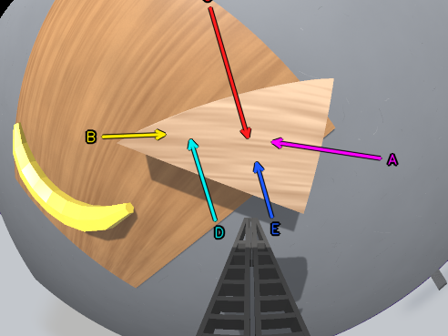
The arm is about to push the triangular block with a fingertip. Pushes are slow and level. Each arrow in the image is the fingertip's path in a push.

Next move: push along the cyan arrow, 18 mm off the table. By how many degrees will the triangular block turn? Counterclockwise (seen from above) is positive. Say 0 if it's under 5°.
-22
